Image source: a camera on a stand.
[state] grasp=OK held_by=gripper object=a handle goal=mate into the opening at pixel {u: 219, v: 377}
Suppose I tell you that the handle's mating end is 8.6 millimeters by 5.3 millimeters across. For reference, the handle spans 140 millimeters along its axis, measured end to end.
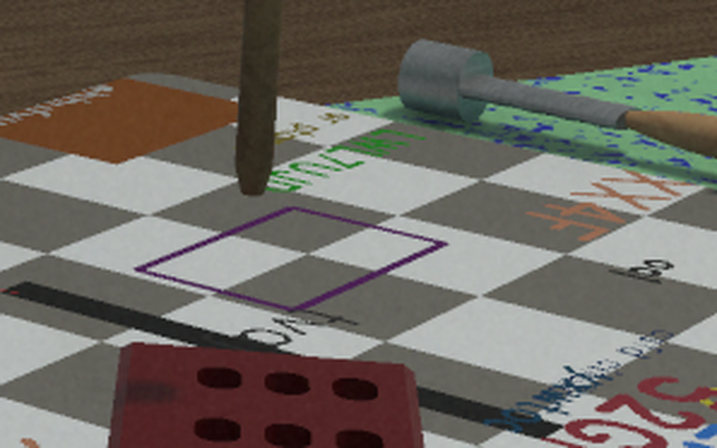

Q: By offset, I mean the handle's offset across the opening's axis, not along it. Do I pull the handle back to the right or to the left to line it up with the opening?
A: left
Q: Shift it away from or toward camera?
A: Away
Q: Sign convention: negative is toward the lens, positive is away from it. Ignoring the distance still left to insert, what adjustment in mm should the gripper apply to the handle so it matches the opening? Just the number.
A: 5
